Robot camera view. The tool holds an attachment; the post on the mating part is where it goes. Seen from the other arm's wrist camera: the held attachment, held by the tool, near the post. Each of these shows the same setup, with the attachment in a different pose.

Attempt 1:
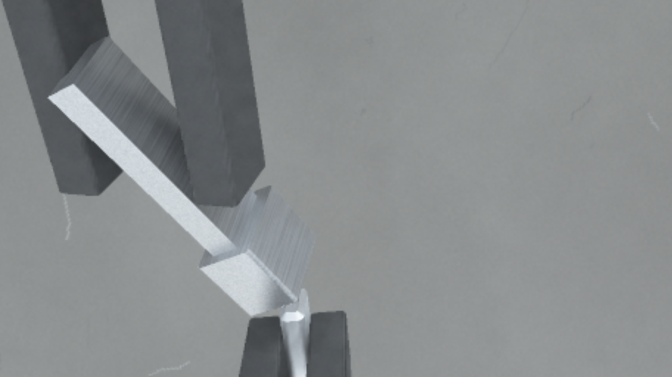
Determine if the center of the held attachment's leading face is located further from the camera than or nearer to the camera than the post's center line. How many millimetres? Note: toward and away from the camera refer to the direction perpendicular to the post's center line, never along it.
nearer, 6 mm
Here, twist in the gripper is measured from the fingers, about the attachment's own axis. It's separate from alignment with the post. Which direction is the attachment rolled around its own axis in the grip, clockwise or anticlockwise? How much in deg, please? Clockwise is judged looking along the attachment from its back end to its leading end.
anticlockwise, 3°
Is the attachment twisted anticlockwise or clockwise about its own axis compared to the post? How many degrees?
clockwise, 13°
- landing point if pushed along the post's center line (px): [291, 320]
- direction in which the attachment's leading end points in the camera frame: [0.49, 0.66, 0.57]

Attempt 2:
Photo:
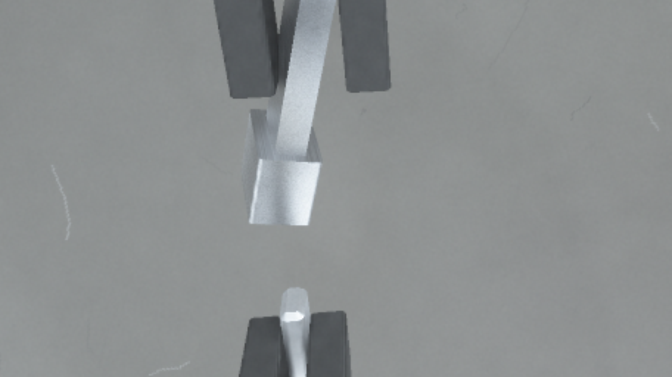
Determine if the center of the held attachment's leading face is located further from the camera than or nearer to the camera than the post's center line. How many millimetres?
further, 4 mm
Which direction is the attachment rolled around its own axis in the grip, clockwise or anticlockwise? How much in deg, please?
anticlockwise, 12°
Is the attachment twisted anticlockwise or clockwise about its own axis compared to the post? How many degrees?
anticlockwise, 12°
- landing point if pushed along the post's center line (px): [288, 287]
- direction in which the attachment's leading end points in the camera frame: [-0.25, 0.79, 0.56]

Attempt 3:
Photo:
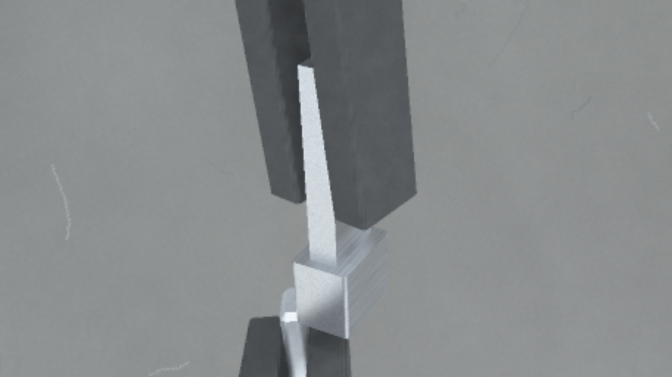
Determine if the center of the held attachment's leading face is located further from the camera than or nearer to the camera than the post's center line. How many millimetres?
nearer, 7 mm
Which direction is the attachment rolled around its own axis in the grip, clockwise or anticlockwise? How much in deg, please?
anticlockwise, 13°
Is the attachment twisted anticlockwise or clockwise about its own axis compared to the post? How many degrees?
clockwise, 28°
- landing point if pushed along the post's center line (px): [344, 312]
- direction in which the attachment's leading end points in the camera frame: [-0.03, 0.85, 0.53]

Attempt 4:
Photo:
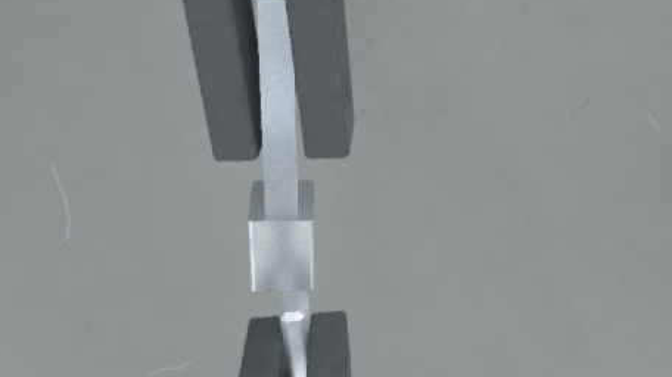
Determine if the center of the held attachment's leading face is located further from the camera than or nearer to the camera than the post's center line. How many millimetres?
nearer, 5 mm
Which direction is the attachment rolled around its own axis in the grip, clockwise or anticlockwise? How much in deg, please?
anticlockwise, 8°
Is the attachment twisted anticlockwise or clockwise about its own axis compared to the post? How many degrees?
anticlockwise, 4°
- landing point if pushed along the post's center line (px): [291, 314]
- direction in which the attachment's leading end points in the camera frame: [-0.06, 0.89, 0.44]

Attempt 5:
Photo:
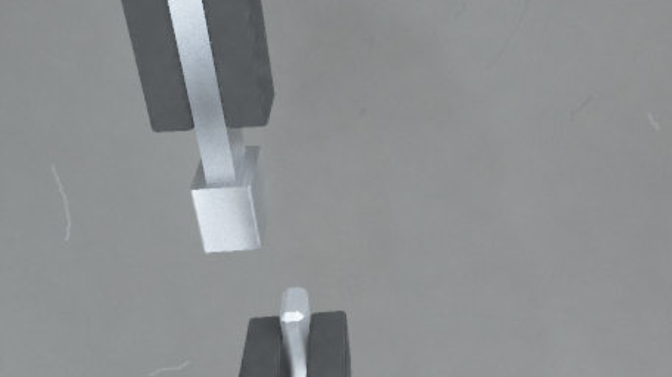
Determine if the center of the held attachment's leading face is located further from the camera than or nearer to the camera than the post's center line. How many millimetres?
further, 12 mm
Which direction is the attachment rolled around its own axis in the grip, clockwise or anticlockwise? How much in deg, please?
0°
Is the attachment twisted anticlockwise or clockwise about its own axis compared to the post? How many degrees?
0°
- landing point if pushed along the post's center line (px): [247, 272]
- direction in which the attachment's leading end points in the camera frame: [0.04, 0.85, 0.53]

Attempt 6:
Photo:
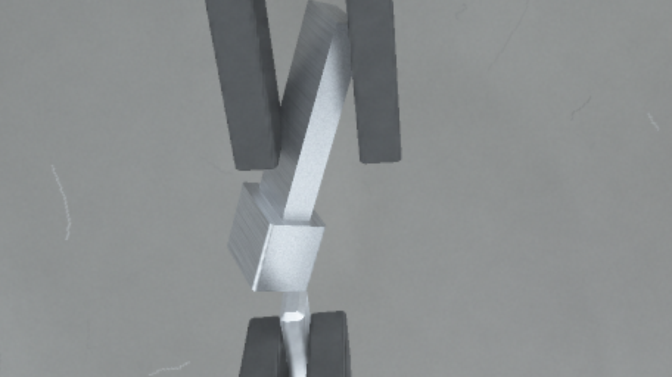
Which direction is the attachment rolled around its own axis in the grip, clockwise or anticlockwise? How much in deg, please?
anticlockwise, 27°
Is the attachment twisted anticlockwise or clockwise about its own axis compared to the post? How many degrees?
anticlockwise, 25°
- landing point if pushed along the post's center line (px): [271, 300]
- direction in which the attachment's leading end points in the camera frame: [-0.31, 0.87, 0.37]

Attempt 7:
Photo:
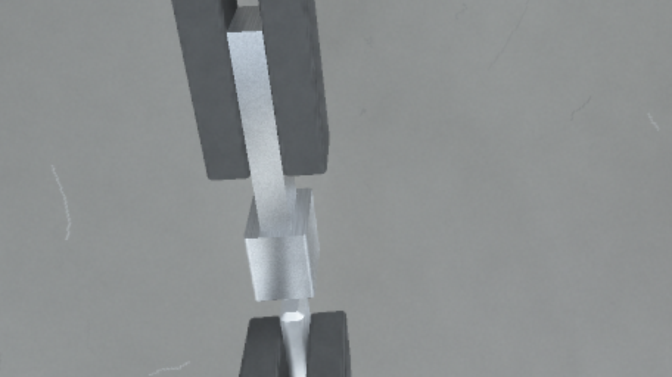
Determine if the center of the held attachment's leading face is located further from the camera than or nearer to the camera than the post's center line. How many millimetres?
0 mm
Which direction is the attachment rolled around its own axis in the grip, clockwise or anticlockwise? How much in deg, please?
0°
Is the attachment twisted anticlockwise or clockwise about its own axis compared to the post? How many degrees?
0°
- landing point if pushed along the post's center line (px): [292, 299]
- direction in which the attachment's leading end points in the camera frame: [0.03, 0.84, 0.53]

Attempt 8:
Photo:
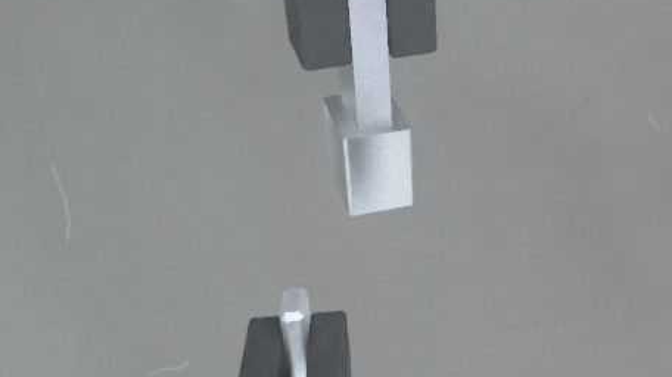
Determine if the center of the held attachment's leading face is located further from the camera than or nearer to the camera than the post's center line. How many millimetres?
nearer, 10 mm
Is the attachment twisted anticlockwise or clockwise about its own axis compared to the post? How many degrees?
anticlockwise, 14°
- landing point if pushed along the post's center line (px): [381, 319]
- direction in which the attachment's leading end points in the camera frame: [0.02, 0.84, 0.54]
